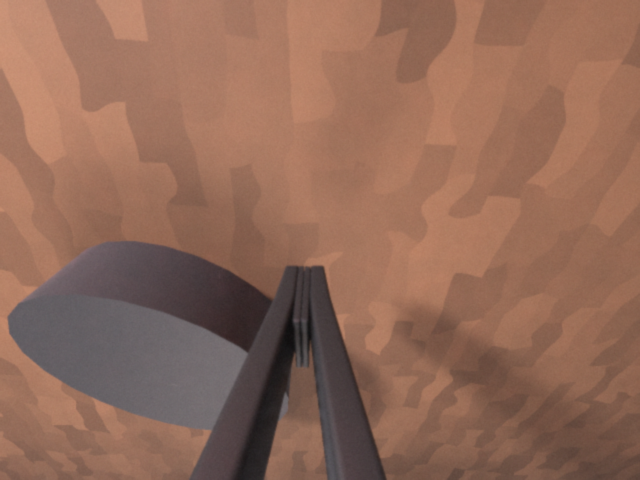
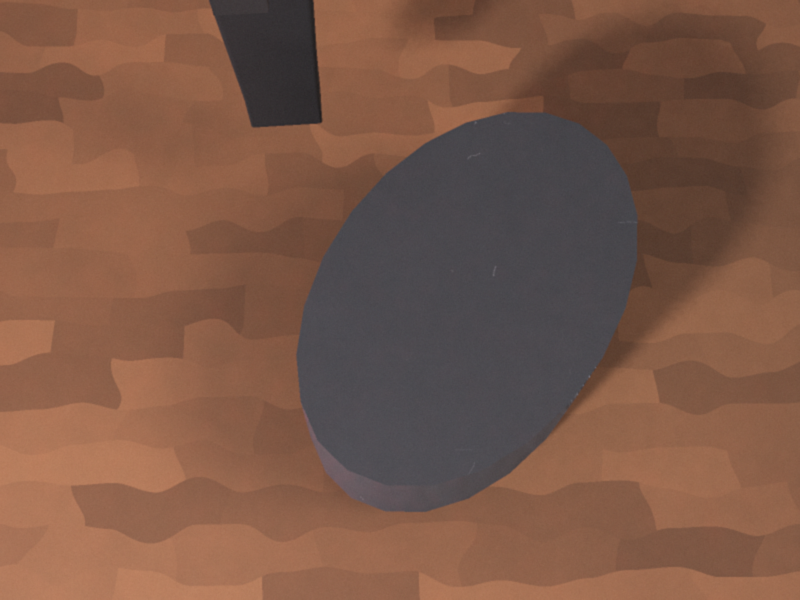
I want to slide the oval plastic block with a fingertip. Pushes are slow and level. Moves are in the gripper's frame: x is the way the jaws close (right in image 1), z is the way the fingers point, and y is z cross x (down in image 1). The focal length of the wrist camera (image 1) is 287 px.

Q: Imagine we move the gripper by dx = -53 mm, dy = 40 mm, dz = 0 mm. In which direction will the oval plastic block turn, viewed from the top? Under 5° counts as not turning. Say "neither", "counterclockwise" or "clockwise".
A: neither

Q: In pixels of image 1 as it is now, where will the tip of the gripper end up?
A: (196, 351)

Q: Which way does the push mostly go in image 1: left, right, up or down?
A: left

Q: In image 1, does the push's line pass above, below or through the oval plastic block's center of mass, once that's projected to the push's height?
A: Through it

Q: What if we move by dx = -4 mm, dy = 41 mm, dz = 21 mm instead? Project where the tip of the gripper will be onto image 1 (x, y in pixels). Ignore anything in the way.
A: (301, 320)

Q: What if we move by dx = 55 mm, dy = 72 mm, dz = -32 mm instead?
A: (430, 464)

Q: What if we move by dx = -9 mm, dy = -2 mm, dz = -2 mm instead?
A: (283, 288)

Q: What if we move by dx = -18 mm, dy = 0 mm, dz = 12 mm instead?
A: (265, 269)

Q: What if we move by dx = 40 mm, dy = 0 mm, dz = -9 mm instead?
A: (411, 304)

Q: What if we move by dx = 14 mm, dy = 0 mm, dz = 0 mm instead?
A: (340, 288)
